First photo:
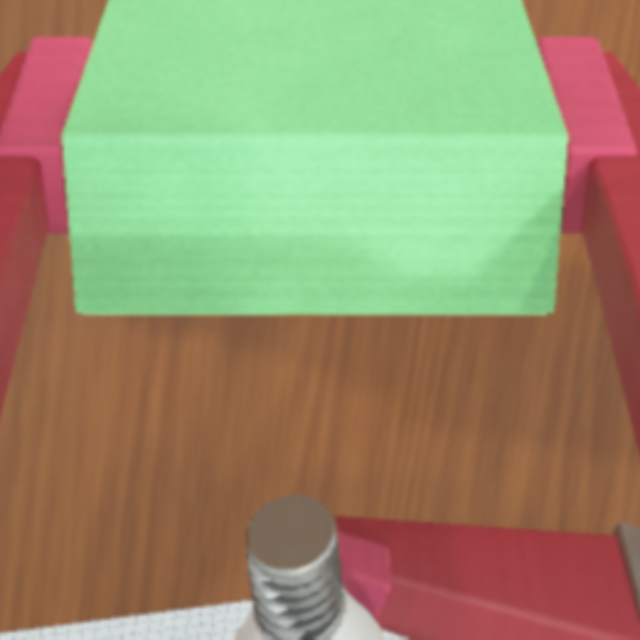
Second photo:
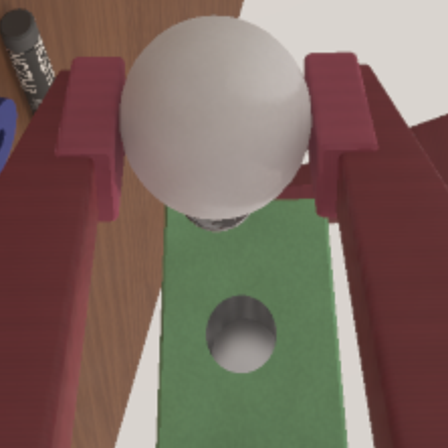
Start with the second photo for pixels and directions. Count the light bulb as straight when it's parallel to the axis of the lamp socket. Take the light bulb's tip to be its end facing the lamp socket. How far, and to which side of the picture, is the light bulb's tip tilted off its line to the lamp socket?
3° to the left

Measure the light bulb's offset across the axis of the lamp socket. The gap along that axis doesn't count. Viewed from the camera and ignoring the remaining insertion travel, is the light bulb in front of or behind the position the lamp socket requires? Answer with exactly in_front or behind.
behind

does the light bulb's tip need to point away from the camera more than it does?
no

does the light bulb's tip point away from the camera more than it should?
yes
